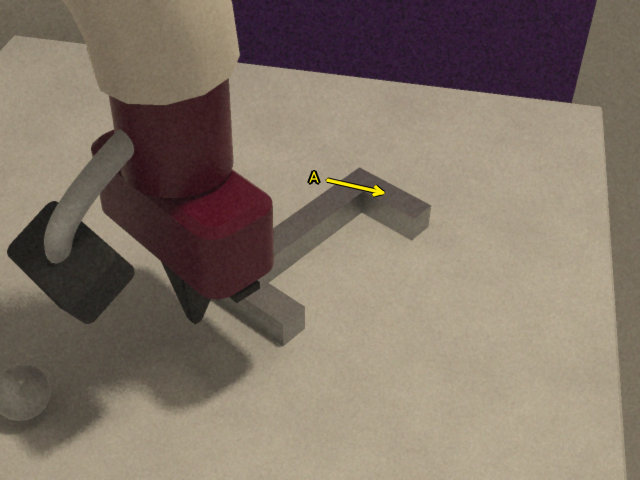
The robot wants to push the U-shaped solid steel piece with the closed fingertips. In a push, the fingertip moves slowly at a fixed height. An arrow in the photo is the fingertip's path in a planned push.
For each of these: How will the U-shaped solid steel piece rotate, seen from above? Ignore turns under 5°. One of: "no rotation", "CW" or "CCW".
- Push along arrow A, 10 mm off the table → CW
